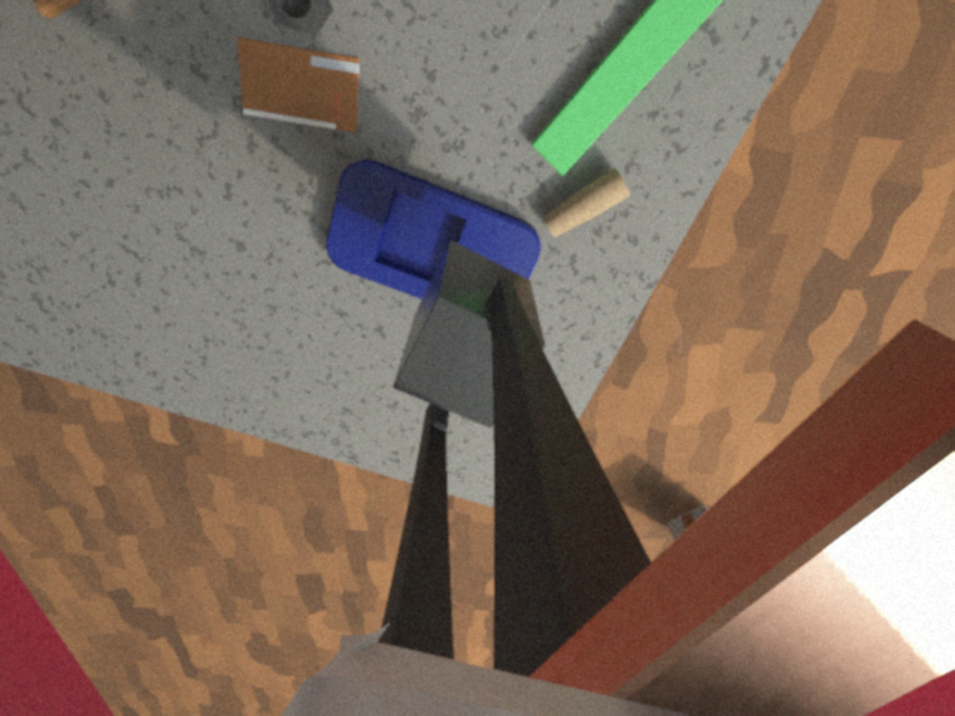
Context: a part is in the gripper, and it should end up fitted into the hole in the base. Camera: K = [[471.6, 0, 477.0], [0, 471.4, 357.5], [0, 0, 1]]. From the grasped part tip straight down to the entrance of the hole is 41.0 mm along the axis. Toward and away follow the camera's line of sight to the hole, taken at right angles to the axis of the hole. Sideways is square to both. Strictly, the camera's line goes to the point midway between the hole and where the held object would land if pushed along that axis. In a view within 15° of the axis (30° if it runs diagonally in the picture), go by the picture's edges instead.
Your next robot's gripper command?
Tilt the part's back end 2 degrees left, pivoting on its tip. Roll it 6 degrees counterclockwise, as seen from its back end. Shift the part 27.4 mm left. Then slide it straight in.
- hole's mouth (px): (419, 241)
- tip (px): (471, 296)
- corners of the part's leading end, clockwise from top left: (450, 239), (529, 279), (489, 347), (414, 313)
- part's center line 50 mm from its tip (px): (466, 364)
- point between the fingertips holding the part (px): (466, 349)
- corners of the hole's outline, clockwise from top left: (393, 190), (467, 219), (442, 287), (373, 261)
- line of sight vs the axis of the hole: 18 degrees
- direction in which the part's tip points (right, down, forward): [0.01, -0.50, 0.87]
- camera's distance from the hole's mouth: 21.9 cm
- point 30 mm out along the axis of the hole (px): (407, 261)
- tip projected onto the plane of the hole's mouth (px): (476, 263)
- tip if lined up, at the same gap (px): (402, 270)
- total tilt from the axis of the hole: 2 degrees
